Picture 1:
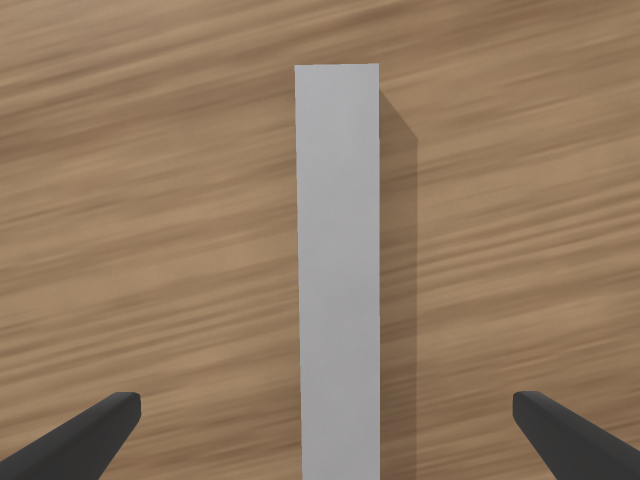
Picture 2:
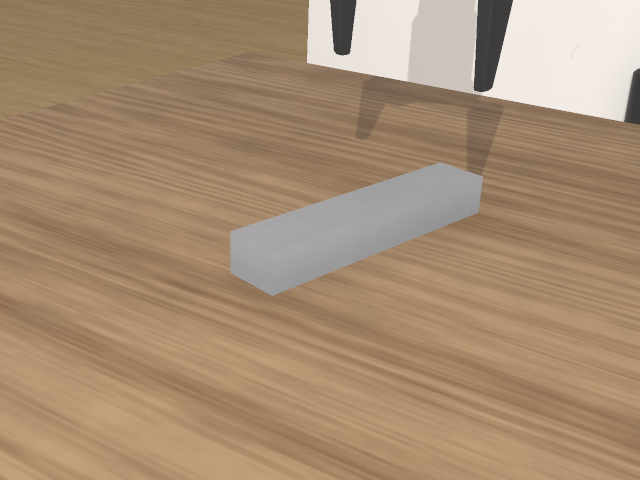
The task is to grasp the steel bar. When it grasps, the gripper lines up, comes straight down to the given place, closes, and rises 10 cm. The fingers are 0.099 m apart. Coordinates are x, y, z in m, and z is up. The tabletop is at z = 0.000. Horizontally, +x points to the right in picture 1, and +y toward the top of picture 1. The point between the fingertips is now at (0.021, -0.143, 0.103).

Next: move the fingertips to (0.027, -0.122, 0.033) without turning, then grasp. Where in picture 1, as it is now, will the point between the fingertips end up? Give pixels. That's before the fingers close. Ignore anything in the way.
(339, 281)

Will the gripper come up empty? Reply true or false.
true

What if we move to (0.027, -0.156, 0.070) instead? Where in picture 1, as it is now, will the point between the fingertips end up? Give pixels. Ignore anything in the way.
(342, 399)

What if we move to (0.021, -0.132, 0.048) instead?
(325, 315)

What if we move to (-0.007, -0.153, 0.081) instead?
(237, 406)

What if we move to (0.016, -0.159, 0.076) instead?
(311, 416)

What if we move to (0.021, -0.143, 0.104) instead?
(325, 408)

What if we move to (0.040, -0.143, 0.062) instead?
(377, 353)

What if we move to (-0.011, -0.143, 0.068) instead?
(231, 358)
